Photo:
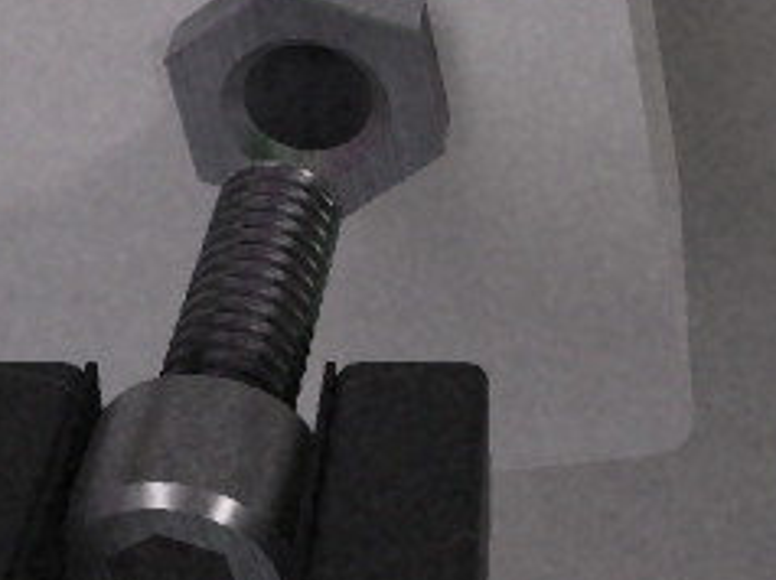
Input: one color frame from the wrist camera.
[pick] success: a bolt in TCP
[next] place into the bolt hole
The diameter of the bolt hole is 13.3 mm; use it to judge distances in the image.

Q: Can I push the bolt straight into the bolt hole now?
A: No. Tilt the bolt's back end 5 degrees toward the viewer, pivoting on its tip. Then push it straight in.
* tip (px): (281, 204)
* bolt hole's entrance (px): (305, 110)
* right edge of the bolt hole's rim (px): (369, 124)
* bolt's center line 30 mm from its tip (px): (202, 482)
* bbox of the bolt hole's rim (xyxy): [239, 55, 370, 163]
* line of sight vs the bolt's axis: 46 degrees
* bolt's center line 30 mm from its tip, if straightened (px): (217, 461)
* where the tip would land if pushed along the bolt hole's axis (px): (305, 109)
